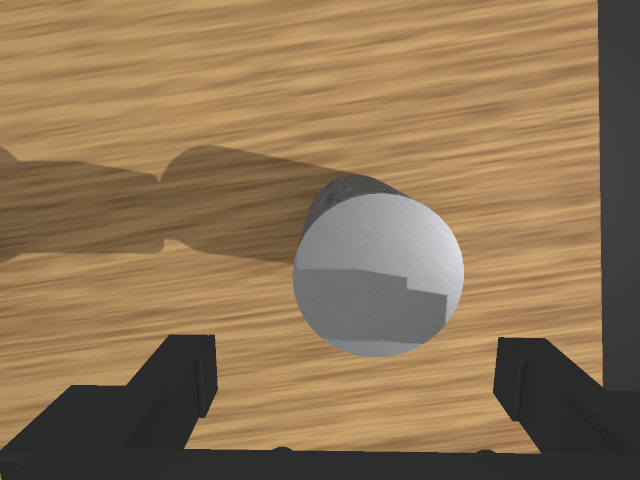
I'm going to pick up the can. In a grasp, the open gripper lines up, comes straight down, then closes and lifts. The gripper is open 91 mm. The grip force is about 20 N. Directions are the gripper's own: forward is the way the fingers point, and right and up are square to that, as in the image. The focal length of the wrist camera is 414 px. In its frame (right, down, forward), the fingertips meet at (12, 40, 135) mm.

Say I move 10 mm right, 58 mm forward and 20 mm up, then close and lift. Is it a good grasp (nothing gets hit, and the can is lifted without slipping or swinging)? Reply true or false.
true

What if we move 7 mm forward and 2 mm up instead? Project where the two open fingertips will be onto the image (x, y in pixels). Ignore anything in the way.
(221, 346) and (487, 349)

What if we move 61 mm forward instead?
(250, 297) and (442, 299)

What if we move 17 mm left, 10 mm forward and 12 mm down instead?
(179, 378) and (433, 381)

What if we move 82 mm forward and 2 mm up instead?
(257, 279) and (432, 281)

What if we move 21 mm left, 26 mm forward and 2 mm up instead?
(180, 324) and (415, 326)

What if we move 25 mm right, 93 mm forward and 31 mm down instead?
(305, 329) and (467, 331)
